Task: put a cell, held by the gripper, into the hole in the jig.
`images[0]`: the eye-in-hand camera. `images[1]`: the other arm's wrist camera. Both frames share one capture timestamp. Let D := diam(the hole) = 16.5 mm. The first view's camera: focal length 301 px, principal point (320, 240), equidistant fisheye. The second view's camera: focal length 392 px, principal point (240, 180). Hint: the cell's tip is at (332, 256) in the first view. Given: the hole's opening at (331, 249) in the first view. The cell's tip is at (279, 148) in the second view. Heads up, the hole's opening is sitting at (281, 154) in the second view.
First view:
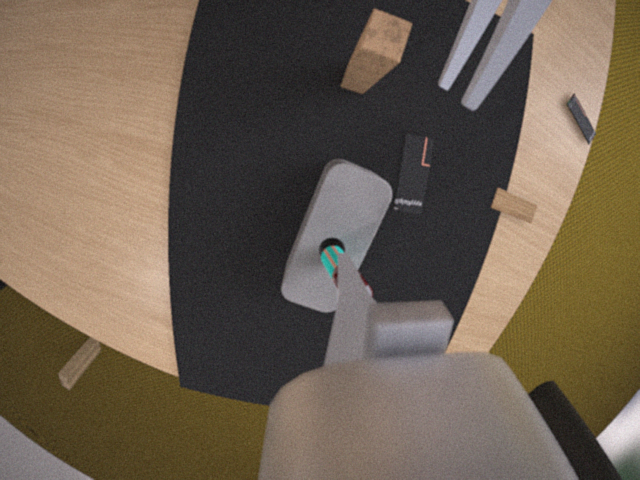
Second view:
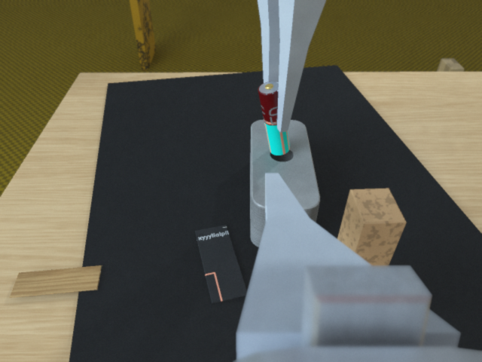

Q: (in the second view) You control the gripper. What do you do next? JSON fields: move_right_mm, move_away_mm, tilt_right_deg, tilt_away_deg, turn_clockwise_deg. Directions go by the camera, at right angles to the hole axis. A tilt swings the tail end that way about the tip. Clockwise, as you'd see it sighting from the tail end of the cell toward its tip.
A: {"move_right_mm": 1.6, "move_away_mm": -2.8, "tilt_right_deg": 11, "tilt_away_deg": 5, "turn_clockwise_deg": 0}

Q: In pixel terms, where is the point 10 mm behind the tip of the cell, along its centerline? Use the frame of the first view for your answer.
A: (336, 262)

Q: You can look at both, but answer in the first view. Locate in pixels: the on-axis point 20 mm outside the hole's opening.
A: (333, 263)

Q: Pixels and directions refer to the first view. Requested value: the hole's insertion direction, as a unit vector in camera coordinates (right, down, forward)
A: [-0.01, -0.34, 0.94]

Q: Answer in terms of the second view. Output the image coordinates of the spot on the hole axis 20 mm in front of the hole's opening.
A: (284, 130)

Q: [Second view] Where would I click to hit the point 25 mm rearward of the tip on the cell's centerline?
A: (274, 120)

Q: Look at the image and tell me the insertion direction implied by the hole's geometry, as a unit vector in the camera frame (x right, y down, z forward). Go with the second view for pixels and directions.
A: [-0.01, 0.75, 0.66]

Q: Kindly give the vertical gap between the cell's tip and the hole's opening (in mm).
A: 2.7

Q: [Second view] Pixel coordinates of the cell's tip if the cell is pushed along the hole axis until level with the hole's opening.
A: (279, 151)

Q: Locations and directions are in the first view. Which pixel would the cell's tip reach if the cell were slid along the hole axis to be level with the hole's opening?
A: (331, 254)
